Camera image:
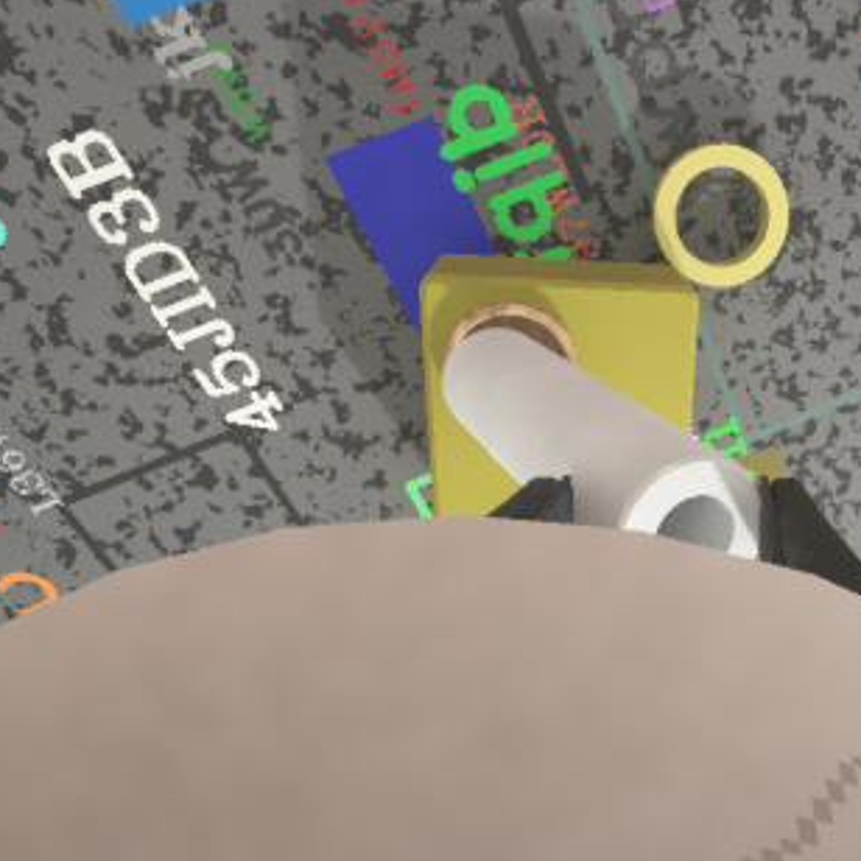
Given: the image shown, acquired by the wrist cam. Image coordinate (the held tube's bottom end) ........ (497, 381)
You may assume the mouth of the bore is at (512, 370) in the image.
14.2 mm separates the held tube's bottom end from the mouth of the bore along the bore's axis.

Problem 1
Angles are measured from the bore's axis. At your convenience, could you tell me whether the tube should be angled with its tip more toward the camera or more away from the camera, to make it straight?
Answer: Toward

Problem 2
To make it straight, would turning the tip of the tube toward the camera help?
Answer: Yes

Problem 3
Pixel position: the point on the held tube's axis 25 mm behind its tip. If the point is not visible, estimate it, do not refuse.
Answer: (530, 407)

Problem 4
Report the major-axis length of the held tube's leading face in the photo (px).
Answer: 108

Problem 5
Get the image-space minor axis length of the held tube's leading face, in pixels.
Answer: 103

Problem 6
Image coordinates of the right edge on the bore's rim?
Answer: (567, 381)

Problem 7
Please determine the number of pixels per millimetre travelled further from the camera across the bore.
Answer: 3.6

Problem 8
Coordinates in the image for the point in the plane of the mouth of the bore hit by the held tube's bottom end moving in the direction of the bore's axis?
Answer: (500, 365)
